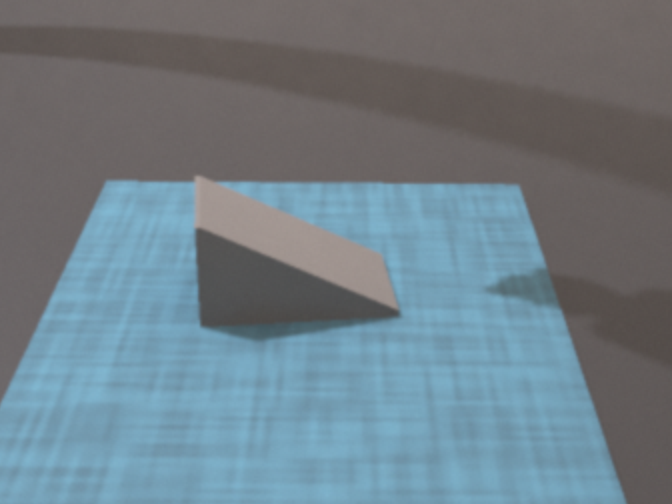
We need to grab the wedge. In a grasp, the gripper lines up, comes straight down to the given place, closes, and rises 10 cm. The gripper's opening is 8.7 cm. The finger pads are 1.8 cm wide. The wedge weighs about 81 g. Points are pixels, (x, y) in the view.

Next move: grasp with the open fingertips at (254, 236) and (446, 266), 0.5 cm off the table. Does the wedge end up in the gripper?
No
